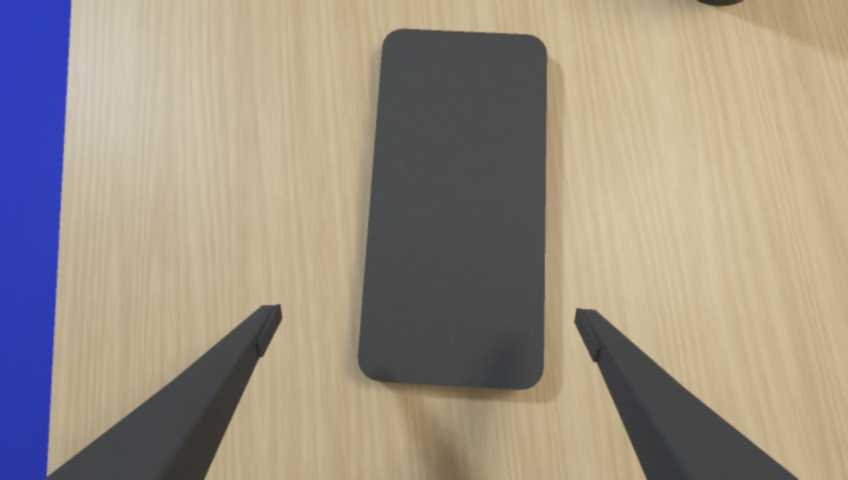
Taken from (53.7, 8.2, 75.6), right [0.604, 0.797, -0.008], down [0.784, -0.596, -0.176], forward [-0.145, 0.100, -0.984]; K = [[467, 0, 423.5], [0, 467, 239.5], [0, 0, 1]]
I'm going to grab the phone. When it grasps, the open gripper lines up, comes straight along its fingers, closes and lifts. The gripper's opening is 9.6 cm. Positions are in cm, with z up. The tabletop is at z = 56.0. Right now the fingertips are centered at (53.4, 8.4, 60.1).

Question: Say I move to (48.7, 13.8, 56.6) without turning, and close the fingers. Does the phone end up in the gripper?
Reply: Yes.

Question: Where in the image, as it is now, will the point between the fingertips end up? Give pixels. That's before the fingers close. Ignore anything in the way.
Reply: (462, 150)
